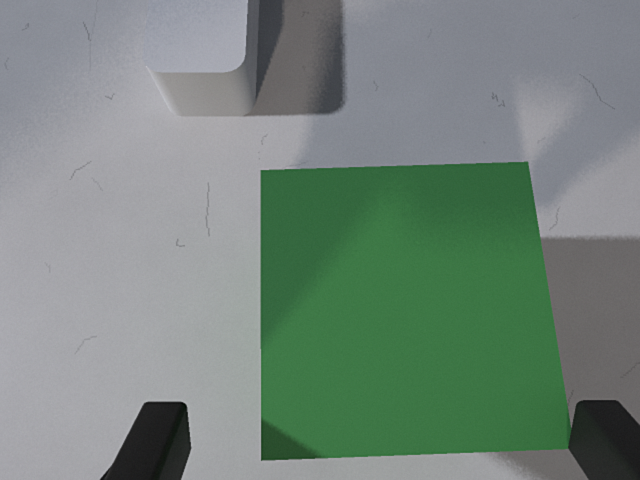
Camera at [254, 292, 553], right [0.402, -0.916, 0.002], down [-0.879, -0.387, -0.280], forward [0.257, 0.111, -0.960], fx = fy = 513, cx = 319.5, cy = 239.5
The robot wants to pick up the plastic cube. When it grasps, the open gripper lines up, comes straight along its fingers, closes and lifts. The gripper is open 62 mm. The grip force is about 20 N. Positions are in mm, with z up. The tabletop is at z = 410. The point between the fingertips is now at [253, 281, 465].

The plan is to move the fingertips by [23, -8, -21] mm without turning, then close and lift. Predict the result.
A finger hits the plastic cube on the way in.

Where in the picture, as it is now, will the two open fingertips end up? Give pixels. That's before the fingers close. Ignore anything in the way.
[297, 330] and [590, 329]
